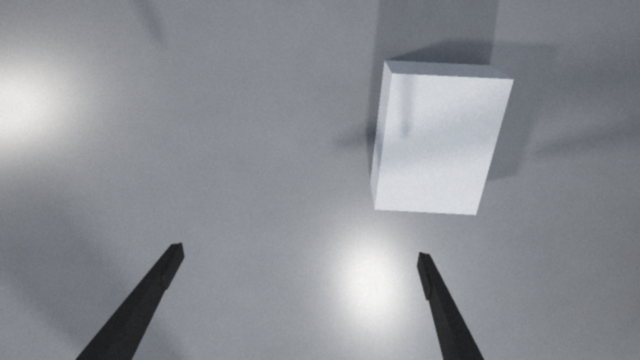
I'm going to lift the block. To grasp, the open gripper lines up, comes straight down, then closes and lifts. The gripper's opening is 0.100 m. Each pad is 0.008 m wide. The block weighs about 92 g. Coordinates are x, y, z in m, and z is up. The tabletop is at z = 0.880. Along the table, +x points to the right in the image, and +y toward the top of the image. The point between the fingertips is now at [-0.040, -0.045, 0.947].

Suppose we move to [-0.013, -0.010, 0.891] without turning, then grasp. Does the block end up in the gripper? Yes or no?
No

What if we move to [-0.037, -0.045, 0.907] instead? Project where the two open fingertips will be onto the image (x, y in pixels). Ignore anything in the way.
[216, 201] and [409, 208]

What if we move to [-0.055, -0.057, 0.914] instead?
[181, 227] and [373, 234]
